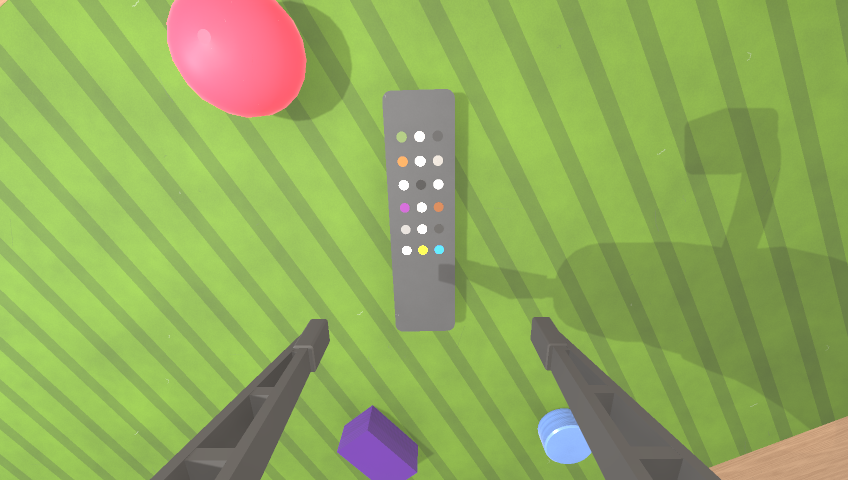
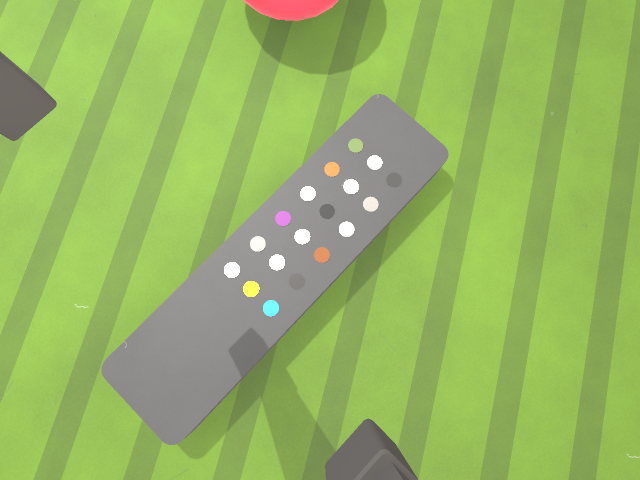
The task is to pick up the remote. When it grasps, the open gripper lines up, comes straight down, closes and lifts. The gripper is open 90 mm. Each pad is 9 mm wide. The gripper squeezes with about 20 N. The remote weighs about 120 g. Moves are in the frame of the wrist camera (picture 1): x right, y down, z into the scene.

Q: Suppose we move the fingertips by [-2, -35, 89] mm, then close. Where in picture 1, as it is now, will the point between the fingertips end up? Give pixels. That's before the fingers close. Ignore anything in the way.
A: [424, 247]

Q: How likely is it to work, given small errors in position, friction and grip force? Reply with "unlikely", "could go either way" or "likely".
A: unlikely

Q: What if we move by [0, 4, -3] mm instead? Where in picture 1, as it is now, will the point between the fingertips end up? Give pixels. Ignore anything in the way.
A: [429, 340]

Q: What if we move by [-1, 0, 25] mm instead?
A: [426, 316]
